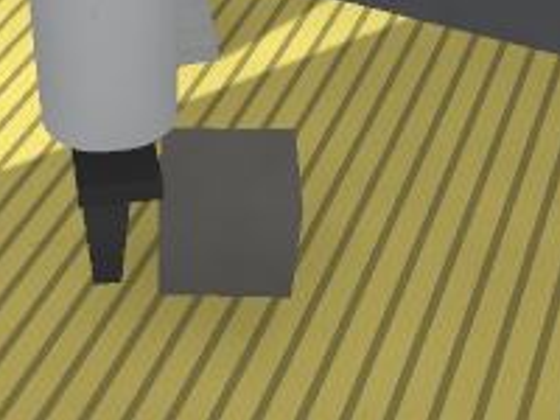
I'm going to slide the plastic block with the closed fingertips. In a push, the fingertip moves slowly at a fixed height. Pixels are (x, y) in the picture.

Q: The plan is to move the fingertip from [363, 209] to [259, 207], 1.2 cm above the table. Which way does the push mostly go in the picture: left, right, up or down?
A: left

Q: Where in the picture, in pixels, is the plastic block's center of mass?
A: [226, 212]

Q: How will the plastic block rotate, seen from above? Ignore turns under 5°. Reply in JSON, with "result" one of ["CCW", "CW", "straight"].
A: {"result": "CCW"}
